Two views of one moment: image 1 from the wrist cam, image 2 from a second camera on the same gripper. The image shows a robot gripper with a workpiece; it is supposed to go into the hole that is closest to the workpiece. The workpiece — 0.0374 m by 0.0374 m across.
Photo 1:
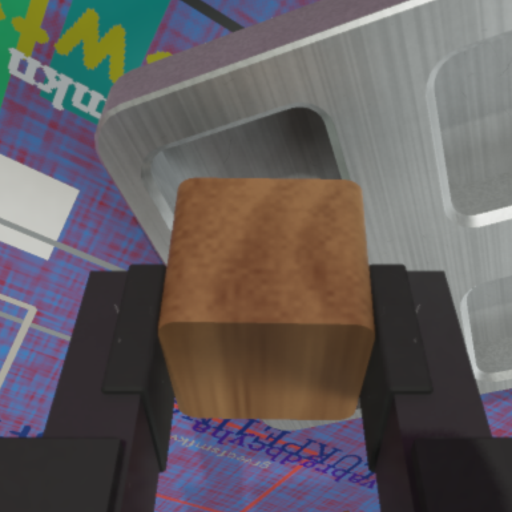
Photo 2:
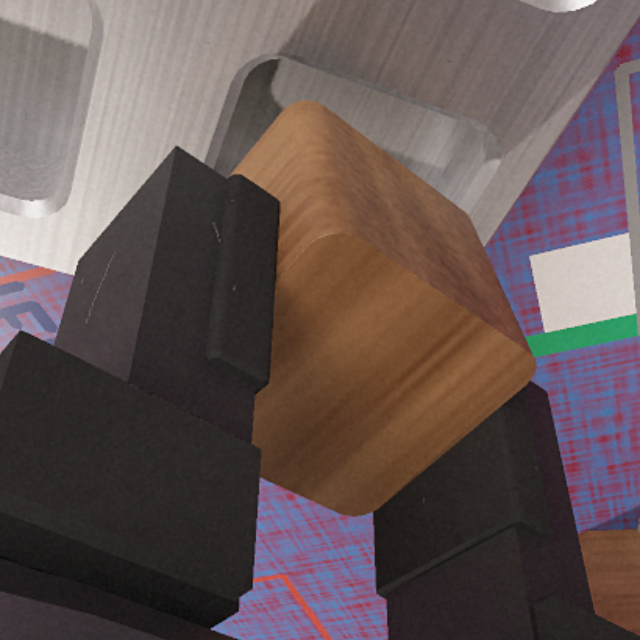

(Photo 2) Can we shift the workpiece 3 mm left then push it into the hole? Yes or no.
No. That move goes the wrong way. Tilt the workpiece's tail end 7 degrees left and 7 degrees away from the camera, pivoting on its leading end. Roll it 19 degrees counterclockwise, as seen from its tail end. Move the workpiece 3 mm right. Then push it straight in.
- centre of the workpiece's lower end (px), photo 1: (269, 242)
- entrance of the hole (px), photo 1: (258, 209)
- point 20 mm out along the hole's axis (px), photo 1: (257, 264)
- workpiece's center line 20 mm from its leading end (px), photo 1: (267, 316)
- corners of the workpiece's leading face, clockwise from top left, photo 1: (174, 177), (365, 179), (345, 294), (194, 292)
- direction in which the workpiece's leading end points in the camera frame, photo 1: [0.02, -0.84, 0.54]
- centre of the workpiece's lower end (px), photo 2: (318, 248)
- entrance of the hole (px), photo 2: (334, 201)
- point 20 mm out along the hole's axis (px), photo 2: (334, 281)
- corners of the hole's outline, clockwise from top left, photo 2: (255, 54), (501, 142), (394, 315), (184, 254)
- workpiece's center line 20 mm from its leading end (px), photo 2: (334, 326)
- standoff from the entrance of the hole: 13 mm
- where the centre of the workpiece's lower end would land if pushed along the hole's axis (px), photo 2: (319, 196)
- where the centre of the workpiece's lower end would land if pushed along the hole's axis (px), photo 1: (269, 206)
